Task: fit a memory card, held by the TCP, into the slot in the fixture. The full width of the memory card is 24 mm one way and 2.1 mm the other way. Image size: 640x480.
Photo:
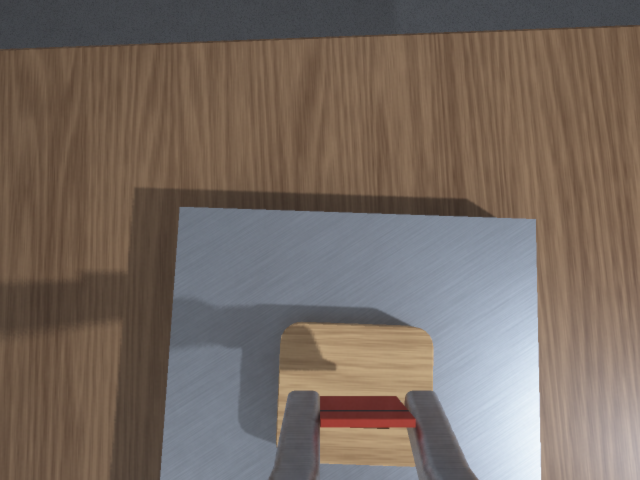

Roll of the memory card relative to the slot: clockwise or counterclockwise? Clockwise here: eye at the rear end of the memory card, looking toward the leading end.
counterclockwise

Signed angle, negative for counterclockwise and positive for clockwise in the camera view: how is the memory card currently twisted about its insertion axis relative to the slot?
-2°

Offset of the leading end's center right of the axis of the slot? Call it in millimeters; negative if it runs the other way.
+0.3

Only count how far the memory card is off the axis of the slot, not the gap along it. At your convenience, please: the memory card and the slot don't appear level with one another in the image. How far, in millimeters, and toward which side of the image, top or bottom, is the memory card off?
Toward the top, 11.3 mm

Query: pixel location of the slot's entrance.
[354, 424]

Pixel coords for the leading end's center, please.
[358, 399]

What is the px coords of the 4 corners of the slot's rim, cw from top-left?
[318, 418], [389, 421], [389, 429], [318, 426]

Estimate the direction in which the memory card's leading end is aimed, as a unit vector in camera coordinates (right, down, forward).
[0.00, 0.13, 0.99]

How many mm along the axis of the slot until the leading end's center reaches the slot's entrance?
Hard to tell from nearly end-on: about 15 to 34 mm. A look from the side would help.

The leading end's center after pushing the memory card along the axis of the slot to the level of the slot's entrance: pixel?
[354, 390]
